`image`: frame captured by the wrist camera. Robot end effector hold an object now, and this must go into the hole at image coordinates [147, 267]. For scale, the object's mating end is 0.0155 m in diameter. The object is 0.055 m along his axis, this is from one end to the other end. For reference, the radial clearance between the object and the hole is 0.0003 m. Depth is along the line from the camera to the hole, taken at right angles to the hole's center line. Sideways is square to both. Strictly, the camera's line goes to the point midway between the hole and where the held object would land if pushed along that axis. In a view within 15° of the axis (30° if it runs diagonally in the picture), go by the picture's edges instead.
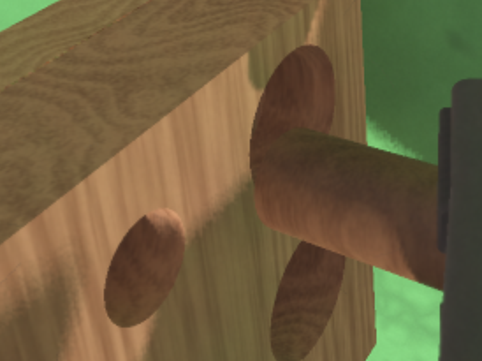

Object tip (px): (290, 178)
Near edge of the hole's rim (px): (111, 260)
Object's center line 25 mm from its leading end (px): (430, 223)
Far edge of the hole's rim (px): (178, 273)
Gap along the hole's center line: 1.03 cm
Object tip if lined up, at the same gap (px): (209, 288)
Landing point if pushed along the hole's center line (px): (233, 162)
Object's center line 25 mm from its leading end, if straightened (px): (443, 220)
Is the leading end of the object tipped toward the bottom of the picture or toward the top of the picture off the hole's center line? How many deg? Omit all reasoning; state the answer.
Up, 3°
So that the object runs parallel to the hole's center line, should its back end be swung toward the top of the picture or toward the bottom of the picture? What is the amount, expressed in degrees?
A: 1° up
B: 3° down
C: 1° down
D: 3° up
D
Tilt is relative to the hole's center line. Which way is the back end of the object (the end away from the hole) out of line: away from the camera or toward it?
Toward it
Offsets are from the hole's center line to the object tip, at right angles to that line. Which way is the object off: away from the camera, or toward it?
away
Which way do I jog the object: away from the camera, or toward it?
toward
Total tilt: 10°
